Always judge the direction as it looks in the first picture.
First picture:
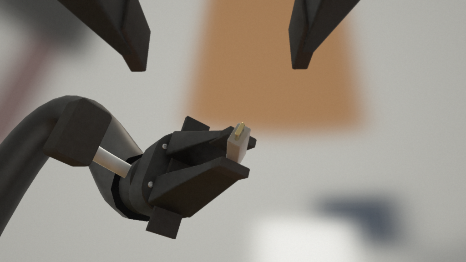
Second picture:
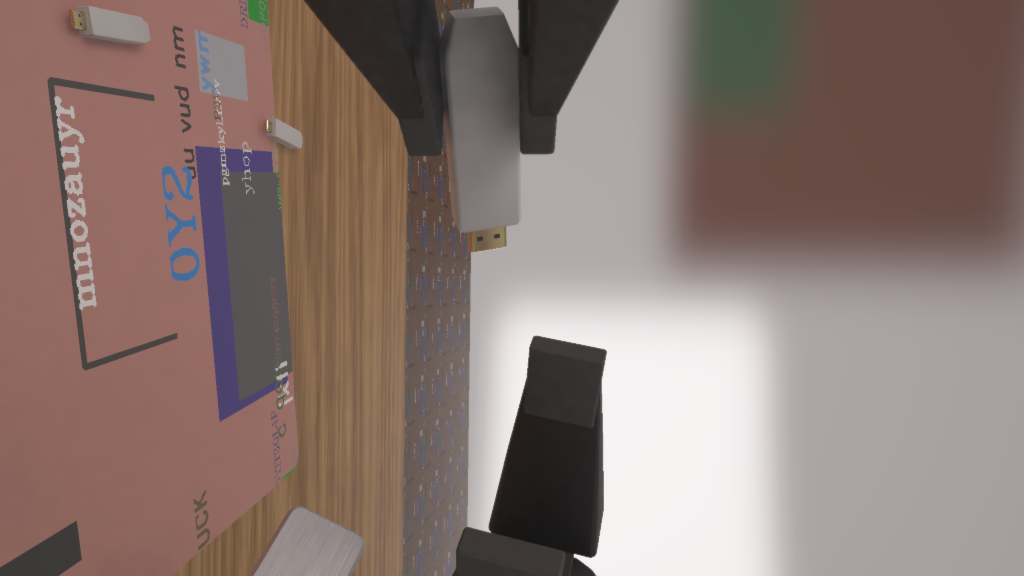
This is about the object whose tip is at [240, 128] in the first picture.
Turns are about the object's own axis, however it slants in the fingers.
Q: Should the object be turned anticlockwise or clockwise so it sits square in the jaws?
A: Anticlockwise
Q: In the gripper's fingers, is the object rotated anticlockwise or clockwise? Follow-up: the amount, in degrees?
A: 15 degrees clockwise
